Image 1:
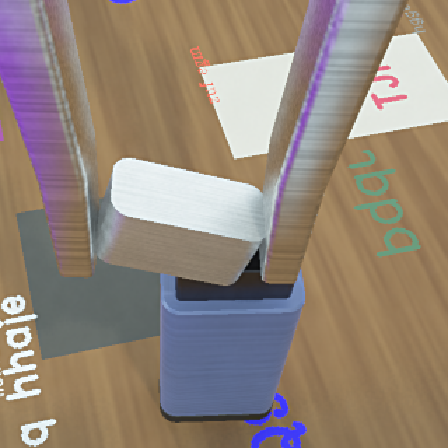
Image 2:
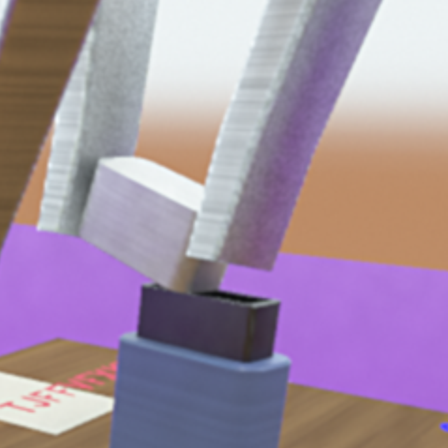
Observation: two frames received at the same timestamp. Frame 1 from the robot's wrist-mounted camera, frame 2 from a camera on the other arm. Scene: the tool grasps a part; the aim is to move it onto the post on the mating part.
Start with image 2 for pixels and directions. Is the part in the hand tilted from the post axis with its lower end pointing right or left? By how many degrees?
left, 12°

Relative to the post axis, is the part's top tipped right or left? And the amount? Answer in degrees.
right, 12°

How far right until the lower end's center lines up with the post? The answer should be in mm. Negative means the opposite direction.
+12.4

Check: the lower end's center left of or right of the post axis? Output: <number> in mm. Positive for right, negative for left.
-12.4

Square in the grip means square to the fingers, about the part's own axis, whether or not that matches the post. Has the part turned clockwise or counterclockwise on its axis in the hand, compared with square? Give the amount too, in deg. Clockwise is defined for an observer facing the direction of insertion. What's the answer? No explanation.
0°

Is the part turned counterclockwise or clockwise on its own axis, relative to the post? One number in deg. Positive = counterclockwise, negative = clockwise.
-4

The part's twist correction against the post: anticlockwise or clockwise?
The twist correction is anticlockwise.

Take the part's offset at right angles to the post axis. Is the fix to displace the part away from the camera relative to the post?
No

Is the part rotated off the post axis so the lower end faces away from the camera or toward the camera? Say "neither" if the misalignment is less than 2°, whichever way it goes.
away

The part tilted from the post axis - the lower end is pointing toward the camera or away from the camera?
away
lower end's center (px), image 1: (168, 247)
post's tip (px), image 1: (236, 254)
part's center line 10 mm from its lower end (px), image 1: (182, 218)
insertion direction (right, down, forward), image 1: [-0.01, 0.52, 0.86]
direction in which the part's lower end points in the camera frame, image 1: [-0.28, 0.50, 0.82]
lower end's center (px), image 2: (145, 260)
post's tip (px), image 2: (208, 292)
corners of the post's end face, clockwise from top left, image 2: (138, 284), (168, 279), (284, 300), (254, 306)
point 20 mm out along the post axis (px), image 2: (221, 186)
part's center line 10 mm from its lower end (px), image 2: (161, 213)
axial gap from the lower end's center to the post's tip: 4.3 mm
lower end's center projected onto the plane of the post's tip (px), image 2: (143, 280)
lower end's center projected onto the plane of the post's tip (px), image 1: (167, 259)
